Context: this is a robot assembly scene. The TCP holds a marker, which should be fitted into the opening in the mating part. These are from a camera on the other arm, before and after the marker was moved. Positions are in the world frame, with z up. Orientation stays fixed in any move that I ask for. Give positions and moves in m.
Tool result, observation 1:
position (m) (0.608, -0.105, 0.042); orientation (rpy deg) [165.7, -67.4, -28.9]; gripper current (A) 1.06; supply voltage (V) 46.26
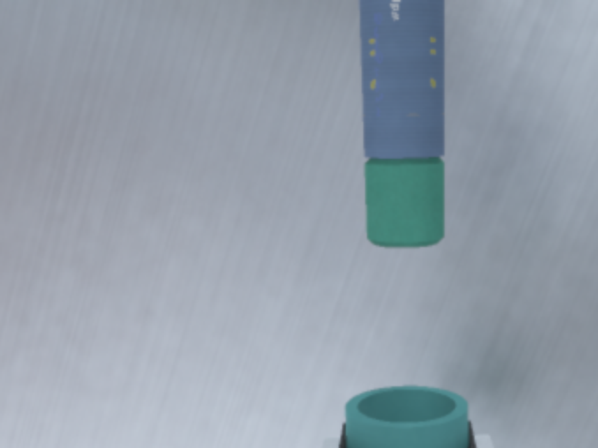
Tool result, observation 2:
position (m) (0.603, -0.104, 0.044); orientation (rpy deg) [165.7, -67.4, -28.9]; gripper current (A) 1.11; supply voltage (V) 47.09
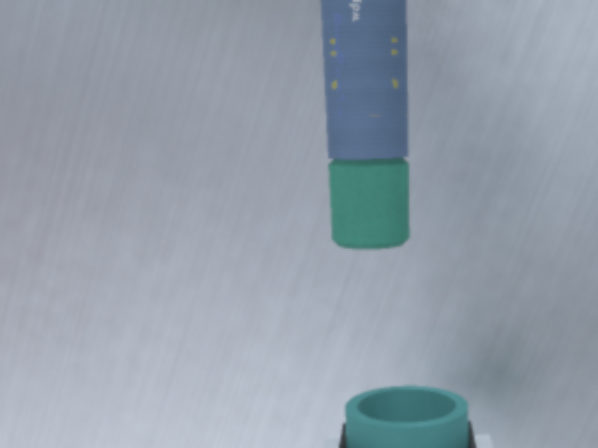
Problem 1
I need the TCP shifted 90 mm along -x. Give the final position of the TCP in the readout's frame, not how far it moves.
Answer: (0.513, -0.104, 0.044)
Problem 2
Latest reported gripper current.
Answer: 1.11 A
